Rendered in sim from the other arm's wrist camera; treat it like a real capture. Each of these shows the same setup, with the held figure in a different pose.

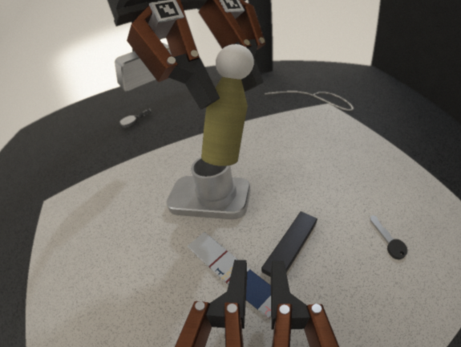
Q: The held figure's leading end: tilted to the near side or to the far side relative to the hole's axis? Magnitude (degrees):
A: near side, 11°
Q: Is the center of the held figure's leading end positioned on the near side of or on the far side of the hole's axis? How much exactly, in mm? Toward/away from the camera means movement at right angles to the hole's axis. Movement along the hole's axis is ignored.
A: near side, 16.0 mm
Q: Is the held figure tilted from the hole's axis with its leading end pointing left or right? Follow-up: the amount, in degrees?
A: left, 16°
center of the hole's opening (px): (210, 165)
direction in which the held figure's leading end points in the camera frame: [-0.20, 0.82, 0.53]
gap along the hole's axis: 15.9 mm

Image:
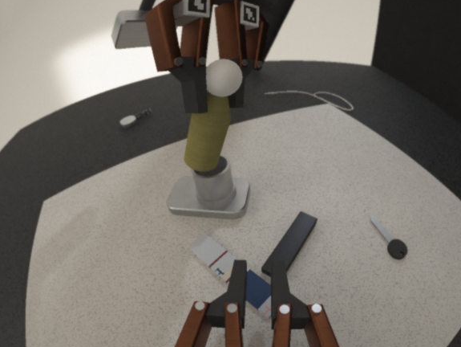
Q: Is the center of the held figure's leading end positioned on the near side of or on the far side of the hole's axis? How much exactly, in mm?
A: near side, 3.2 mm
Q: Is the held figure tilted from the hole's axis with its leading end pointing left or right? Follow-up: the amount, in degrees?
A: left, 20°
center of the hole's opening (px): (210, 165)
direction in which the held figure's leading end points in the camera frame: [-0.36, 0.63, 0.69]
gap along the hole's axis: 9.2 mm

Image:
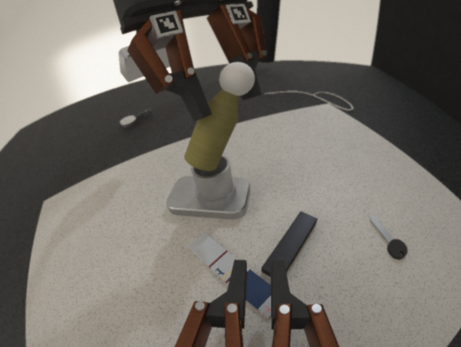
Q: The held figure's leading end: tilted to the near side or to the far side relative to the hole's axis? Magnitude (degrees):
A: near side, 7°
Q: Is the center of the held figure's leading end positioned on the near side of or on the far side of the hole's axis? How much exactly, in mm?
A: near side, 4.9 mm
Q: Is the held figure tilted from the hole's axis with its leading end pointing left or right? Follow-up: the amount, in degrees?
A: left, 32°
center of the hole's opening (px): (210, 165)
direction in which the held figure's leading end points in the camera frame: [-0.46, 0.77, 0.44]
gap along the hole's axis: 8.9 mm

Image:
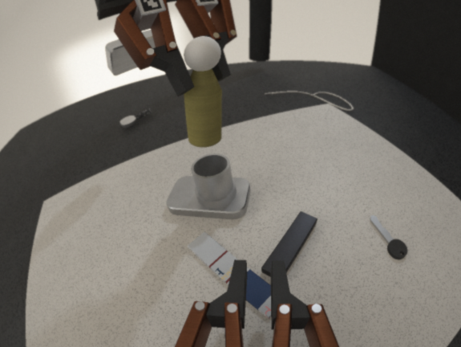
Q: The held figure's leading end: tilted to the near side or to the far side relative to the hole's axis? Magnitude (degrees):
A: far side, 5°
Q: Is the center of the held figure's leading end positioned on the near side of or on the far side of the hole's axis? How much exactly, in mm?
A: far side, 10.4 mm
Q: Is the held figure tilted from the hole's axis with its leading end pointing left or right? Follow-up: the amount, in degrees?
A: left, 6°
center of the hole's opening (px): (210, 165)
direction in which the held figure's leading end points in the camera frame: [-0.12, 0.63, 0.76]
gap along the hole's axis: 20.0 mm

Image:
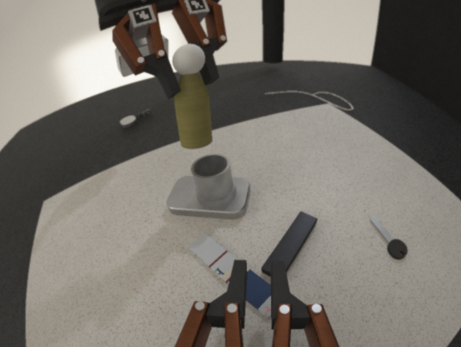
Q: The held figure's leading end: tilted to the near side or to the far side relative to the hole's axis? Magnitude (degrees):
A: near side, 7°
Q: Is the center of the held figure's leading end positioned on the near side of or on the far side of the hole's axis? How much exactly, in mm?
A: far side, 16.2 mm
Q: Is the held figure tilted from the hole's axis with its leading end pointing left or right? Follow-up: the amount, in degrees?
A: left, 5°
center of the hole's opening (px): (210, 165)
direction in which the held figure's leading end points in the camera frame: [-0.03, 0.77, 0.64]
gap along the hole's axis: 14.7 mm

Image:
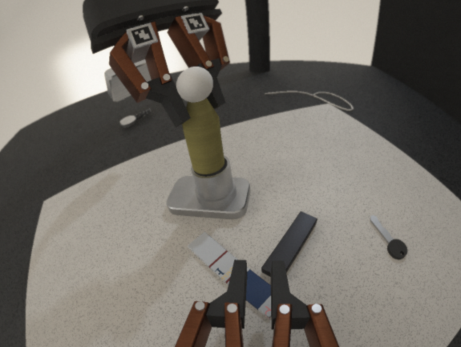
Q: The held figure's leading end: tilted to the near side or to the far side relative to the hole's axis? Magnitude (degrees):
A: far side, 2°
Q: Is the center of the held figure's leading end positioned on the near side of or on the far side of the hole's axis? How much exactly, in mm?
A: far side, 1.6 mm
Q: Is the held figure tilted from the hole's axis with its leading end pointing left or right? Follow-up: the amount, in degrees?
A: left, 1°
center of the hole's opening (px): (210, 165)
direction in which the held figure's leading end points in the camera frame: [-0.02, 0.65, 0.76]
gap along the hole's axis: 0.6 mm
